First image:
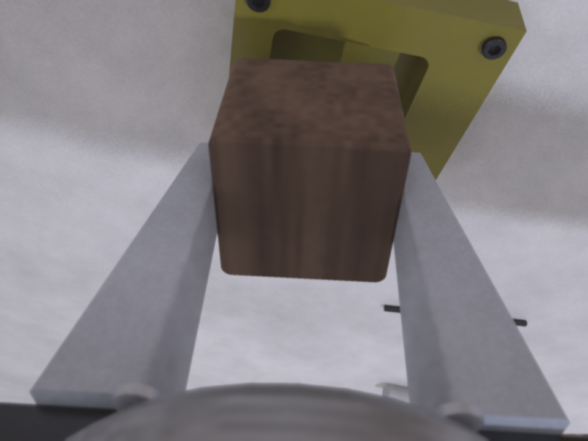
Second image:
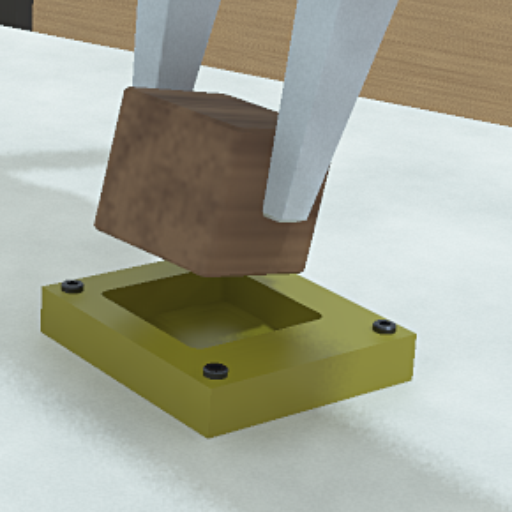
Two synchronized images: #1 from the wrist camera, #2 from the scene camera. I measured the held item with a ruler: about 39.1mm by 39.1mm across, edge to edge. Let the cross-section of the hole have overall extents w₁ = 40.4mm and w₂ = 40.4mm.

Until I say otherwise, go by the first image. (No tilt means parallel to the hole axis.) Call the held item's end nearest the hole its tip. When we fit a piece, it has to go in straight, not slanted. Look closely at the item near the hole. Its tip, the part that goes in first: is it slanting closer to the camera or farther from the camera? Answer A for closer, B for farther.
B
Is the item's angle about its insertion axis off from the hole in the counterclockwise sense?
Yes.
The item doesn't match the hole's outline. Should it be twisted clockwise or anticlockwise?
clockwise
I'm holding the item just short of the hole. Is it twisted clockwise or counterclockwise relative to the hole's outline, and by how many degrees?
Counterclockwise, 9 degrees.
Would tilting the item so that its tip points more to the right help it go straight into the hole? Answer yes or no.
yes
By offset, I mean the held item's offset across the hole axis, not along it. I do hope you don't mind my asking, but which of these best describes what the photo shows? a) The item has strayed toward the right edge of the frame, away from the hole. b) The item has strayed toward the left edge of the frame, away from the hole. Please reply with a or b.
b
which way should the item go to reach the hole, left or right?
right
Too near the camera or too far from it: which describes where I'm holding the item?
Too near the camera.
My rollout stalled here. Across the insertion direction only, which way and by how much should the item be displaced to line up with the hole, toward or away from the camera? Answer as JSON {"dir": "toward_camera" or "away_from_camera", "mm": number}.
{"dir": "away_from_camera", "mm": 1.1}
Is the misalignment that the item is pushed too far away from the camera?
No
